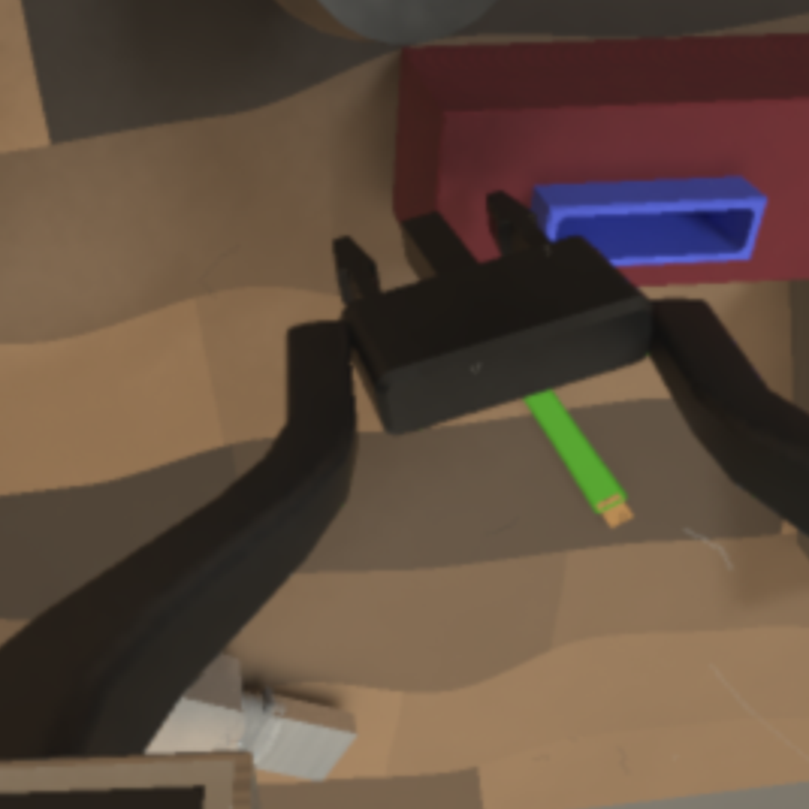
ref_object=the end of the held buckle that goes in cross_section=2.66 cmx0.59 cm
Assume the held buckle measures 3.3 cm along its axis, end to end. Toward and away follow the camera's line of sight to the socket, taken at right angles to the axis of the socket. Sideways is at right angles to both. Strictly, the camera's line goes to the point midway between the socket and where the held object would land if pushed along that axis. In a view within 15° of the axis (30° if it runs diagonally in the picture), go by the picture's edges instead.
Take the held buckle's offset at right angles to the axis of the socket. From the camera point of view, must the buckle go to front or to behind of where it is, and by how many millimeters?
To behind, 21.6 mm

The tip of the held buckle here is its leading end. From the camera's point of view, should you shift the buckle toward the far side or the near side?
The far side

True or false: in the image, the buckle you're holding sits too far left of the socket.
True

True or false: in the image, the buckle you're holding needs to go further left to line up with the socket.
False

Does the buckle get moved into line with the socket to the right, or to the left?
right

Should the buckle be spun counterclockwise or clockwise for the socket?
Clockwise

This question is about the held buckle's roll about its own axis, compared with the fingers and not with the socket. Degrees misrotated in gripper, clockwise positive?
-7.8°

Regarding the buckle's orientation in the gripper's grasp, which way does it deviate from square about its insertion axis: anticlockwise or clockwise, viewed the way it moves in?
Anticlockwise

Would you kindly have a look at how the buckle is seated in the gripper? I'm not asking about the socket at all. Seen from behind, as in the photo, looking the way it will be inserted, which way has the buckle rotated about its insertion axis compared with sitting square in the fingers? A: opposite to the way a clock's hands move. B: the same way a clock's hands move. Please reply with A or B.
A

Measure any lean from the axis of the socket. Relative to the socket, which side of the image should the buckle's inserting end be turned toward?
Right

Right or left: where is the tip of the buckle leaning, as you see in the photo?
left

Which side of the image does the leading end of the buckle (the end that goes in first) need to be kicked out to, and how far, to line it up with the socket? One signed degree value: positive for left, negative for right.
-5.6°
